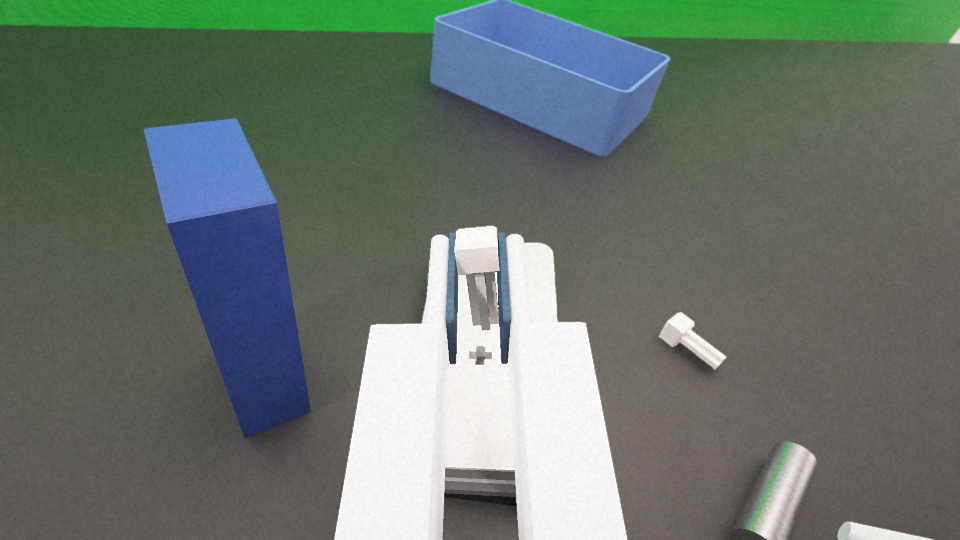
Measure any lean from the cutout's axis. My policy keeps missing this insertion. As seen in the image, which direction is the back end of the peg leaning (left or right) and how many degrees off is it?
Left, 4 degrees
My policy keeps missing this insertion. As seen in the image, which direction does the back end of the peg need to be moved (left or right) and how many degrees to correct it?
Right, 4 degrees
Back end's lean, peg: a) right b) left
b
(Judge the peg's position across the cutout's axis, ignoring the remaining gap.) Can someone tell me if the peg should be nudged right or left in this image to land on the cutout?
It should be nudged left.
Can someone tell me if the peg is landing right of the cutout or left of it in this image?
It's landing right of it.
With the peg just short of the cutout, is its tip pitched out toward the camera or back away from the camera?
Out toward the camera
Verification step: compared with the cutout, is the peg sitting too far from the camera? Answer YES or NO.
NO
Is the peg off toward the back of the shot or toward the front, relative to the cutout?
Toward the front
